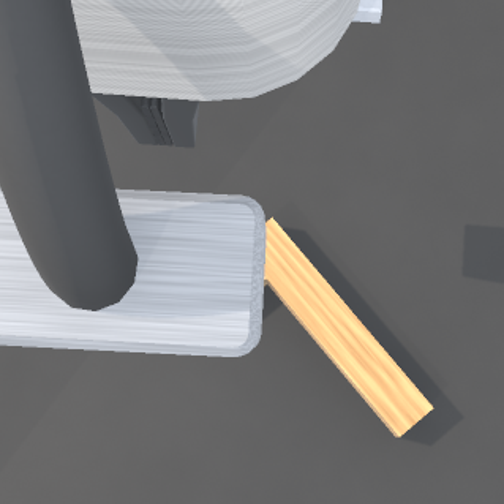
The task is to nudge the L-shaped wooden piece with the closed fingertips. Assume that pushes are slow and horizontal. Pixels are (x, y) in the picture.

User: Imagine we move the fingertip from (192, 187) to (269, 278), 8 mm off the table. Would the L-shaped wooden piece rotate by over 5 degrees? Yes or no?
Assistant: No
